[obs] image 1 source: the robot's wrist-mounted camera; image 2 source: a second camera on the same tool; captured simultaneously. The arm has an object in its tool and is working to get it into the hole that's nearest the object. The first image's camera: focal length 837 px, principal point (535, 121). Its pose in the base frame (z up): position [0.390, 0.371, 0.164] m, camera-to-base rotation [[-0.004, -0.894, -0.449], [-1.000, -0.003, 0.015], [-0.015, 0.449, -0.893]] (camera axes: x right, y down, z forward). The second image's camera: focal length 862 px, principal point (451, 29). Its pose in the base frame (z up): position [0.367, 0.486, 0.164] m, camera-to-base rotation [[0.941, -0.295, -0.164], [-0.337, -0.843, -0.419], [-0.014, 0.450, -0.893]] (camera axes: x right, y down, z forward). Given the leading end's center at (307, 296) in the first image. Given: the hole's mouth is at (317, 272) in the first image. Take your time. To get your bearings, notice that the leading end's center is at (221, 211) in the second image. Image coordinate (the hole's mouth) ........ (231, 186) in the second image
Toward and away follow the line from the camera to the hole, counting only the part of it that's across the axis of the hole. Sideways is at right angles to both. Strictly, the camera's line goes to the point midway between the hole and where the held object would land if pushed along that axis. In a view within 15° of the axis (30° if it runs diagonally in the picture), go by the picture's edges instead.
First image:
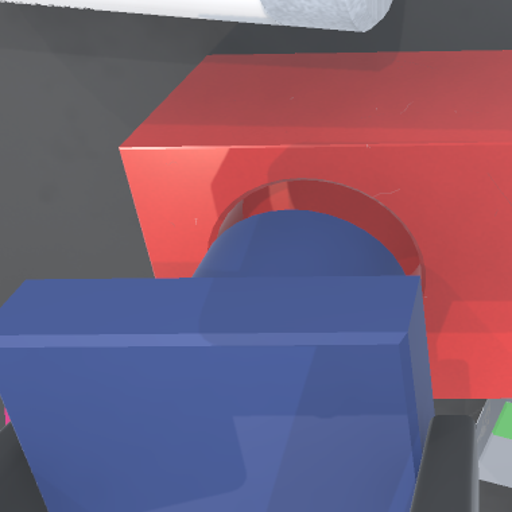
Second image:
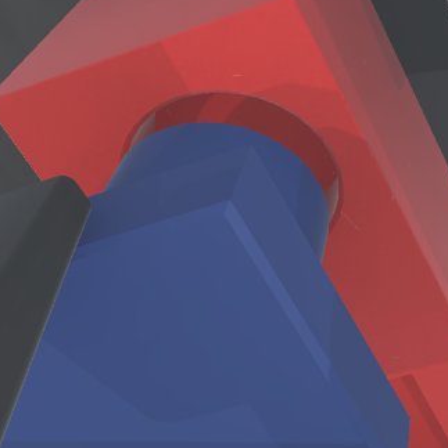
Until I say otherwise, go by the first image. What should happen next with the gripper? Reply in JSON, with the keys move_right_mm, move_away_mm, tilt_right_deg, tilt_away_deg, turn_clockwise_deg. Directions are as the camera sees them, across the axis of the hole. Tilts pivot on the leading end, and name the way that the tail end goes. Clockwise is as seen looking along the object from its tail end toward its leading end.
{"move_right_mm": -0.1, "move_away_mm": -0.2, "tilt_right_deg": 0, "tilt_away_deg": 0, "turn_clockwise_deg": 0}
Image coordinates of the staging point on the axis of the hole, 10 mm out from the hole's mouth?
(302, 307)
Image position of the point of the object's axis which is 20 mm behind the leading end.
(273, 380)
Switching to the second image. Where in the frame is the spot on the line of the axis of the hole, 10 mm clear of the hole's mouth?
(217, 223)
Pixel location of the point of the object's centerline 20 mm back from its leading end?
(187, 297)
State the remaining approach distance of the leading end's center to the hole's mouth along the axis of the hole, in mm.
6.8 mm
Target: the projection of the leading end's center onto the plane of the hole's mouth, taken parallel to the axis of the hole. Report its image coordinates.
(230, 186)
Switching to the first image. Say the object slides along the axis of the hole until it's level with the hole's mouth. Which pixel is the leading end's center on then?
(317, 272)
